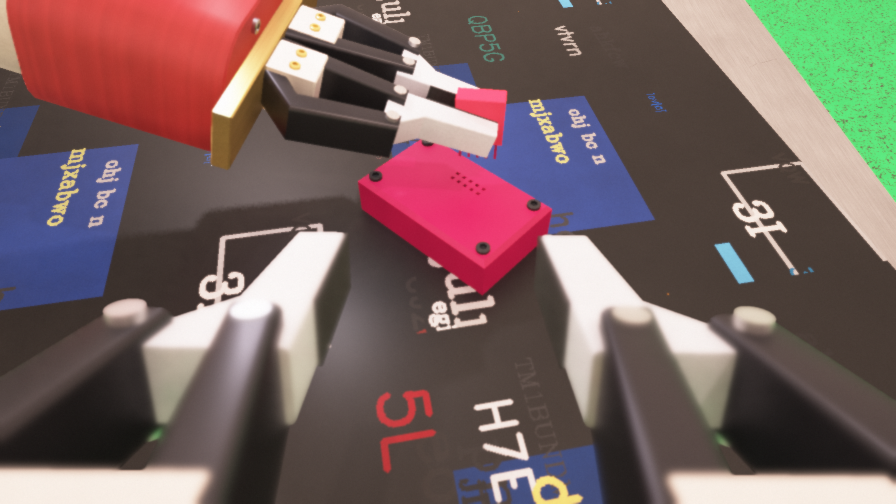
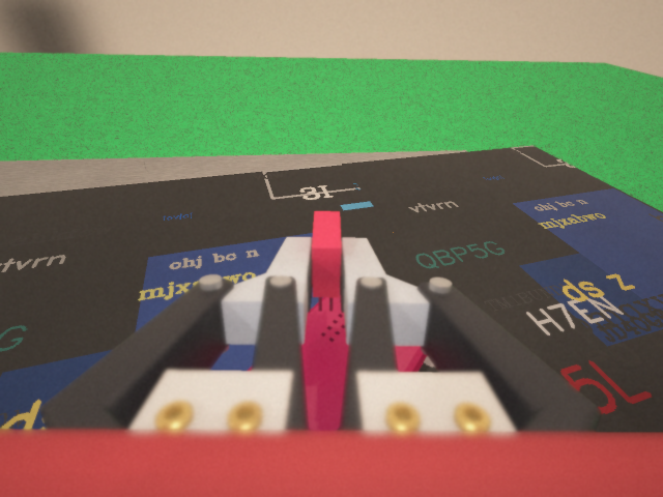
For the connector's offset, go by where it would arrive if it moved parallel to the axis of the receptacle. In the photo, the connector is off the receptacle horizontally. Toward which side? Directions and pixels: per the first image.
The right side

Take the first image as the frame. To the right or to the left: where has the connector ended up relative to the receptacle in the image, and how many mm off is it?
To the right, 3.5 mm

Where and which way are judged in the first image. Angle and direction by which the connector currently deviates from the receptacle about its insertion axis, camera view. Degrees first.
36.2° counterclockwise

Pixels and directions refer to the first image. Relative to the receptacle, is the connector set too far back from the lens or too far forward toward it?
Too far back from the lens, 4.9 mm.
